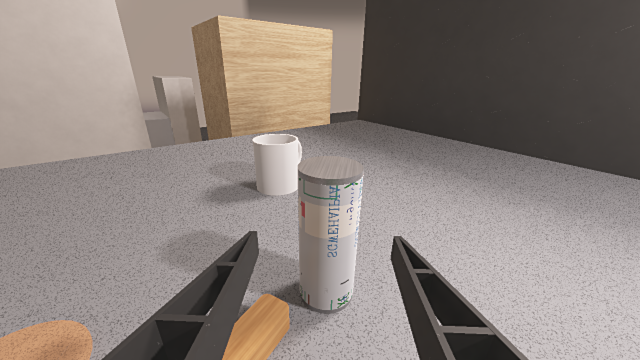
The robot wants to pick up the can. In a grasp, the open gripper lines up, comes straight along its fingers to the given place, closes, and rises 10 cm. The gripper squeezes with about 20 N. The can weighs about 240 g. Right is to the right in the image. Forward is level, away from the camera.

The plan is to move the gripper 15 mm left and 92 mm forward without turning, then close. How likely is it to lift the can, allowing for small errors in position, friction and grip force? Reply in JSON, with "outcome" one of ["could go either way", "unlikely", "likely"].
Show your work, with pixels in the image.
Open fingertips: (264, 172) and (343, 174)
Their height above the table: 127 mm
Way in: a finger hits the can at (345, 194).
Answer: {"outcome": "unlikely"}
